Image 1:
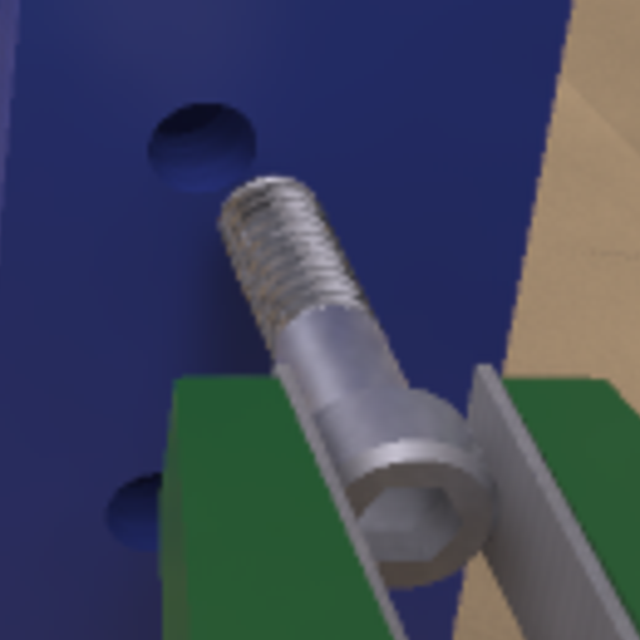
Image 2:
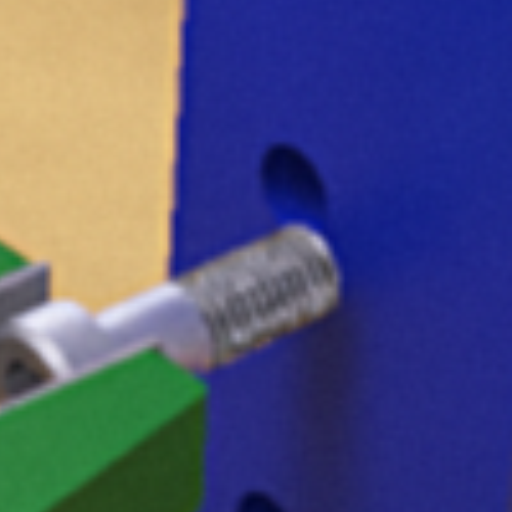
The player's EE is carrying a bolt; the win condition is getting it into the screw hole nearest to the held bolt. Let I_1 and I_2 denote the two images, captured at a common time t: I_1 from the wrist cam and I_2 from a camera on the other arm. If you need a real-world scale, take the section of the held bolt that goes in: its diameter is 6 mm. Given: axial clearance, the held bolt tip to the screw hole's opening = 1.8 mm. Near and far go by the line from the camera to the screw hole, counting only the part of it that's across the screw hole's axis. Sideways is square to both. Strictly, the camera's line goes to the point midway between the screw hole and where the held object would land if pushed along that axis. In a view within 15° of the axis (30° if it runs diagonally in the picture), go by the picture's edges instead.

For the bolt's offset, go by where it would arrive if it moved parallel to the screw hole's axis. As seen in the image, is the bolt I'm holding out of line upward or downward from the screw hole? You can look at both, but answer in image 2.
downward

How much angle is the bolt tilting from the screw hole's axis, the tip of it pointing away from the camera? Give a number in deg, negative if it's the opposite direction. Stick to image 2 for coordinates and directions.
-1

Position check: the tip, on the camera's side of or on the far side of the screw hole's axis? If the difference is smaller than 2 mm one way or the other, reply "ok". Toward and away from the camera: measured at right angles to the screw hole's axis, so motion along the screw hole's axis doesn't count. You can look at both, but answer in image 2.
ok

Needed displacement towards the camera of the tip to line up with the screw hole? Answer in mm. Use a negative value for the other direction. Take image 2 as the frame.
-0.5
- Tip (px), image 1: [268, 214]
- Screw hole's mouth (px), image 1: [202, 148]
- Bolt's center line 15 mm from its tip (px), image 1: [354, 405]
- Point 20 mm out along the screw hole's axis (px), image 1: [311, 396]
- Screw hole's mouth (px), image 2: [293, 190]
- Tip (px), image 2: [309, 269]
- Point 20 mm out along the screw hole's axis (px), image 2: [51, 294]
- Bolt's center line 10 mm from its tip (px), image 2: [191, 324]
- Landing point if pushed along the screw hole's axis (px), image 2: [330, 260]
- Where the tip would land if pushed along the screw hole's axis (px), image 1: [259, 195]

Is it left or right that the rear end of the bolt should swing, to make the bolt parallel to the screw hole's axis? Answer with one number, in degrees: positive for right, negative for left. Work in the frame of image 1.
0
